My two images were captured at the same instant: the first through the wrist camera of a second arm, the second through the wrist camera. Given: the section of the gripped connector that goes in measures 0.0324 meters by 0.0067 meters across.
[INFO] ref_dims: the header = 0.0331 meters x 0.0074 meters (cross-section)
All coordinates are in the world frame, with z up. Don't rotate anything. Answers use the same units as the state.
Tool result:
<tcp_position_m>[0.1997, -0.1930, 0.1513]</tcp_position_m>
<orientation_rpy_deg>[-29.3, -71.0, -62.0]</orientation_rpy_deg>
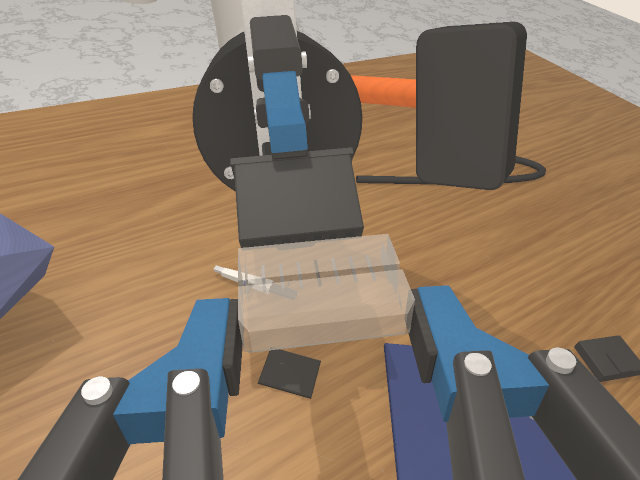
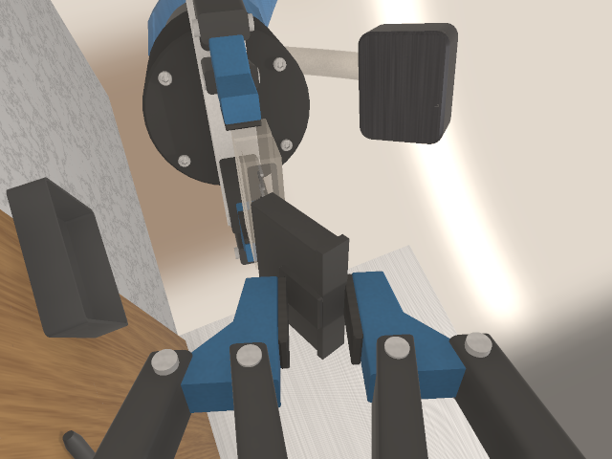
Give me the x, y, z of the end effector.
[0.1997, -0.1930, 0.1513]
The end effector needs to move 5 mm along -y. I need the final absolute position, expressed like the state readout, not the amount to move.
[0.1997, -0.1980, 0.1513]
